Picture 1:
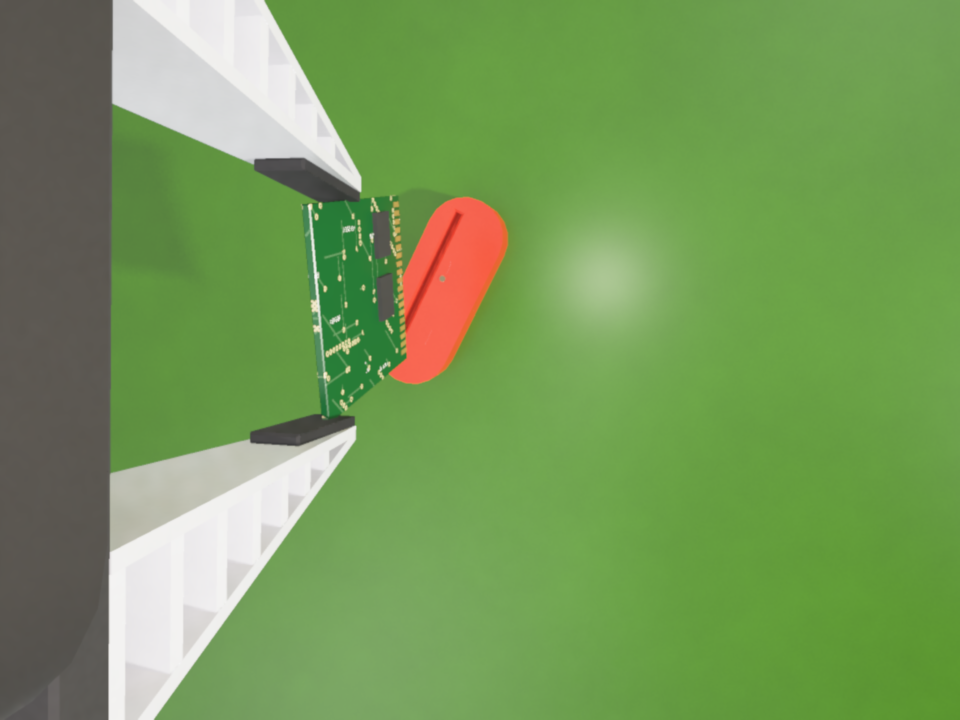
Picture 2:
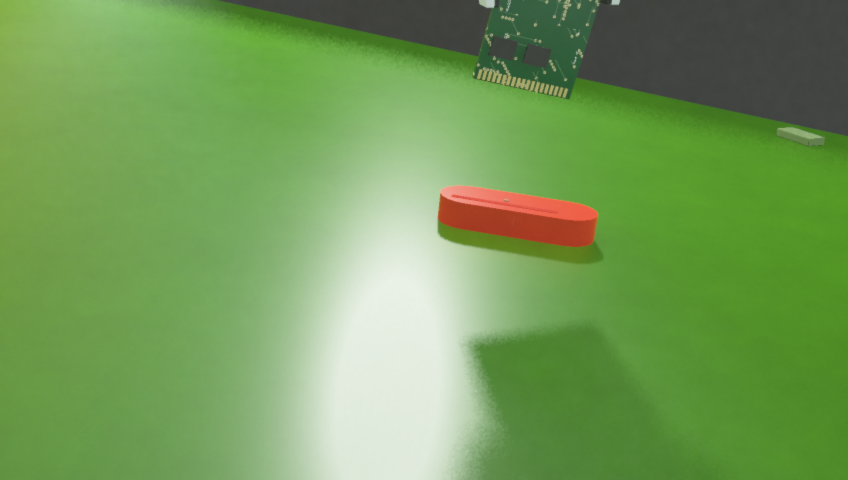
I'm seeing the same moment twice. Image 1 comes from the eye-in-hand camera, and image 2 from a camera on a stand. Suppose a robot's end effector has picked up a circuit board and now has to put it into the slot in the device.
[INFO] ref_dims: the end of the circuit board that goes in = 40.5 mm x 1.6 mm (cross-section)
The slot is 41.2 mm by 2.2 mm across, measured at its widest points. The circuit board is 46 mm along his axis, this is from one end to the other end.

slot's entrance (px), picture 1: (430, 272)
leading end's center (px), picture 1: (400, 279)
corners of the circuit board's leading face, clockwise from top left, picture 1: (392, 196), (398, 196), (407, 357), (401, 357)
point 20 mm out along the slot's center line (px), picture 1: (411, 271)
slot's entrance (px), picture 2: (504, 204)
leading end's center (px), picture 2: (521, 88)
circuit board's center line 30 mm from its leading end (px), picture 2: (544, 12)
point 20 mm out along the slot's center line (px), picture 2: (511, 155)
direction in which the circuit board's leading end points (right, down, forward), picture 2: [-0.26, 0.92, 0.31]
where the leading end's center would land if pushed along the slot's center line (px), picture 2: (506, 200)
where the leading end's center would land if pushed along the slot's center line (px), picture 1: (444, 279)

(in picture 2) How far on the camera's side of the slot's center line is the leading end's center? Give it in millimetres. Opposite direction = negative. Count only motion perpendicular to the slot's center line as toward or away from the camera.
-5.3

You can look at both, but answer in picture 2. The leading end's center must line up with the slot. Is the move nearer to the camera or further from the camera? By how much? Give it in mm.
nearer, 5.3 mm

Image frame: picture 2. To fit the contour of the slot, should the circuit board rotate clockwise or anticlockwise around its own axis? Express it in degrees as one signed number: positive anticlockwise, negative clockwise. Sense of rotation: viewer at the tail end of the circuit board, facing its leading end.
-26.1

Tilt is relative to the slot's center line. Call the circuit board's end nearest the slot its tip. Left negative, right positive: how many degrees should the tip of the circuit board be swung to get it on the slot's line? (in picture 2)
9.0°

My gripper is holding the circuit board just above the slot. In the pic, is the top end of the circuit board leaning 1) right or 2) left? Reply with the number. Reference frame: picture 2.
1

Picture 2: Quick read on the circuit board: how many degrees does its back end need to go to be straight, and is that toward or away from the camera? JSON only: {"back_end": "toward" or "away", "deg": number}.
{"back_end": "toward", "deg": 1.6}

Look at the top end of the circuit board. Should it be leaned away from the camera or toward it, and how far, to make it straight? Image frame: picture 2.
Toward the camera, 1.6 degrees
